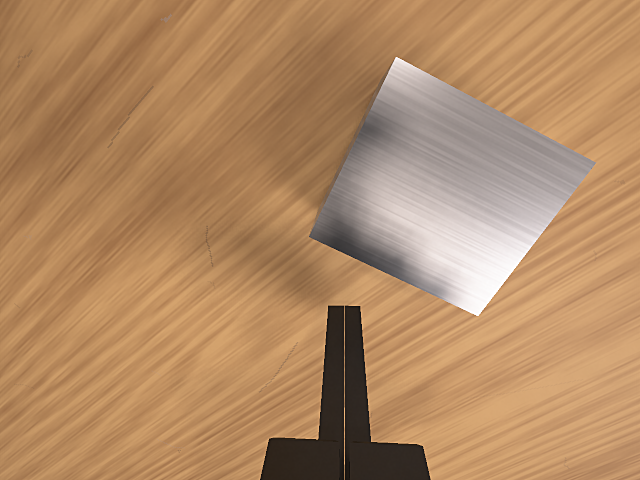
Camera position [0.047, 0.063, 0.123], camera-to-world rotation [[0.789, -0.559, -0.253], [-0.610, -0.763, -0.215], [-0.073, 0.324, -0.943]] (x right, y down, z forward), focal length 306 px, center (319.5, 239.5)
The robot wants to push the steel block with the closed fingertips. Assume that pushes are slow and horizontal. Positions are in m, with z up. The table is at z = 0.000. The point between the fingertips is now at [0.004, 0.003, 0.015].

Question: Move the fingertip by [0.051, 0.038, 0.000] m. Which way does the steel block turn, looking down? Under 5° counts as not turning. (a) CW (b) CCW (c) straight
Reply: a

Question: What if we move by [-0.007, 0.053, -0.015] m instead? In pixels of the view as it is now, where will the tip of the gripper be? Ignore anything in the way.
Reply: [256, 224]

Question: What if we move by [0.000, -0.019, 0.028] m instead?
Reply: [377, 412]

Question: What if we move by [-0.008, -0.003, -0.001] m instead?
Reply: [333, 337]

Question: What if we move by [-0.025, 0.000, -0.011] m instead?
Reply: [299, 338]
